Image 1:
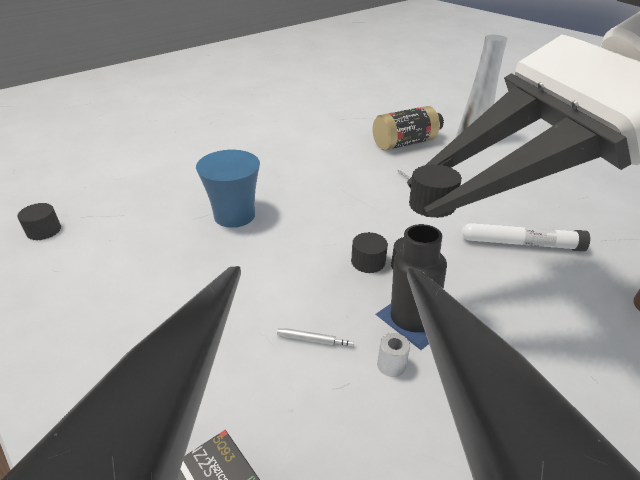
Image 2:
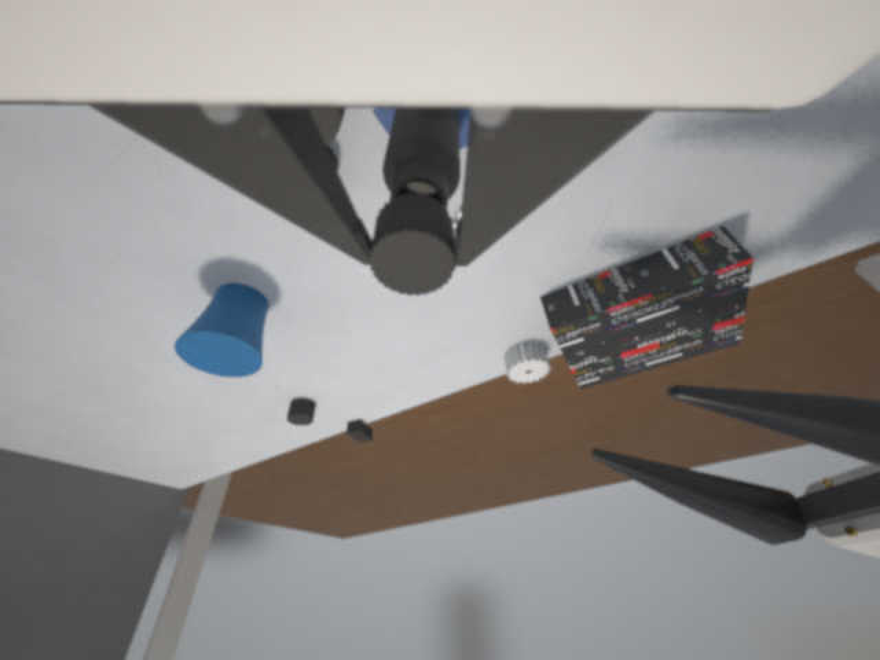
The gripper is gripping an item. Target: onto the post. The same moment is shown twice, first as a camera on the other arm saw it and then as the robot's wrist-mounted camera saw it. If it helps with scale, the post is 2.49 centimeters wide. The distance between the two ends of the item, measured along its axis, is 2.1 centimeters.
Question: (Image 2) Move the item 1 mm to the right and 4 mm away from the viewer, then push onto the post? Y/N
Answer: Yes. It's already straight, so go ahead.
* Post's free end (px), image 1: (423, 233)
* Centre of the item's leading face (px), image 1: (432, 204)
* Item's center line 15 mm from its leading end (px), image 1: (435, 184)
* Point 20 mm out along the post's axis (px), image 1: (426, 207)
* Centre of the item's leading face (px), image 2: (414, 228)
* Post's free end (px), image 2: (418, 205)
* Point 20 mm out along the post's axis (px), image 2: (415, 235)
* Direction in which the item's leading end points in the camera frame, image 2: [-0.01, -0.78, 0.62]
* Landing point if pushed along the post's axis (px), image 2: (418, 196)
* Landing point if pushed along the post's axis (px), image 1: (429, 233)
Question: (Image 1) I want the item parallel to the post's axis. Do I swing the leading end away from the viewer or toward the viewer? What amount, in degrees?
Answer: 1 degree toward
